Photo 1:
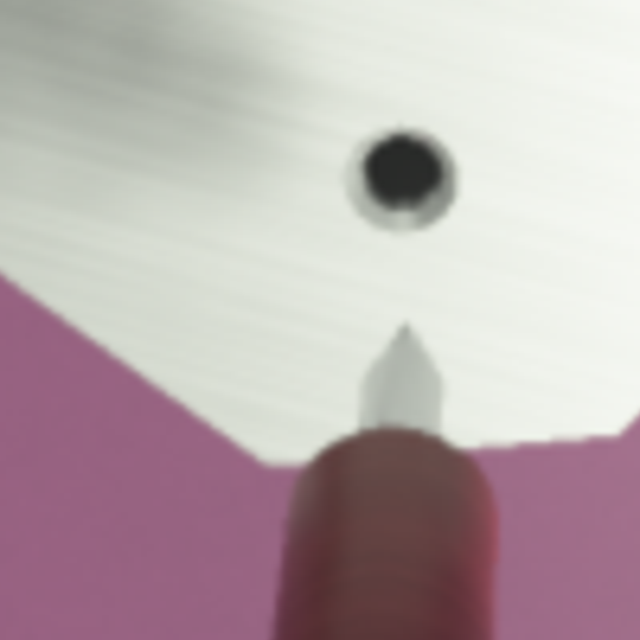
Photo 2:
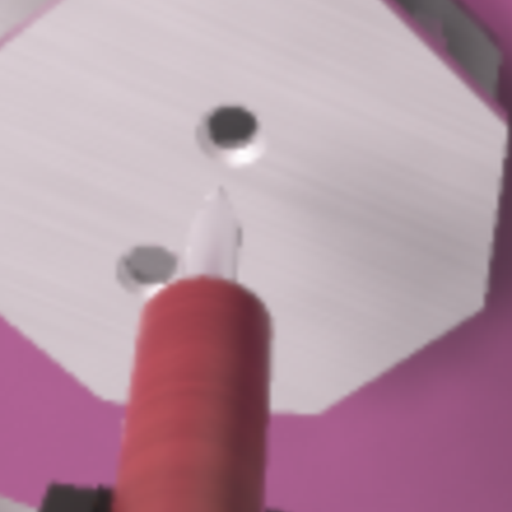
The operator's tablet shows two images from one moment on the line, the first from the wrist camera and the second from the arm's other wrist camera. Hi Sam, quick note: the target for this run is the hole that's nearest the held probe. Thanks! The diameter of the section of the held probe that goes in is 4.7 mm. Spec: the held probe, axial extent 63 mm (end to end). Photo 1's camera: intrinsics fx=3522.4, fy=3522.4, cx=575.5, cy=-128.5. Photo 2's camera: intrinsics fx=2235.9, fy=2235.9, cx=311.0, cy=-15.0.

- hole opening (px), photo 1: (401, 179)
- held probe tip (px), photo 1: (407, 328)
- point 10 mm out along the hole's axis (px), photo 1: (393, 245)
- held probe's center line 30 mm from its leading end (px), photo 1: (386, 609)
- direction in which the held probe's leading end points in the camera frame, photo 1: [-0.01, -0.36, 0.93]
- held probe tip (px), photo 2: (219, 188)
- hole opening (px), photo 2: (232, 134)
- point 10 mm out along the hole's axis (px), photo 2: (226, 196)
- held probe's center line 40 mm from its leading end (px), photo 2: (190, 483)
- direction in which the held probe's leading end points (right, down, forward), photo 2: [0.02, -0.48, 0.88]
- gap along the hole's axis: 14 mm
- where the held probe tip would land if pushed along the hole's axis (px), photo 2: (227, 102)
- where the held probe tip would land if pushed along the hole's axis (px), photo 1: (417, 233)
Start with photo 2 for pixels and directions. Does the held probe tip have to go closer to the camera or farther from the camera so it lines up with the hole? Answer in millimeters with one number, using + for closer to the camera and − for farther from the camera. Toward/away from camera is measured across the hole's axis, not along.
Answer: -4
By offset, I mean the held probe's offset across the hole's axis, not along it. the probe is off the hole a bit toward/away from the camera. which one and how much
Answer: toward, 4 mm
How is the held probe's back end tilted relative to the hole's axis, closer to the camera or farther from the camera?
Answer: closer
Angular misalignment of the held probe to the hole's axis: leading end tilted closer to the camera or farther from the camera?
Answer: farther
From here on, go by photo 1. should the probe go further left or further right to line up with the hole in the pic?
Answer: further left
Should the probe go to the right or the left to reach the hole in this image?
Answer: The left
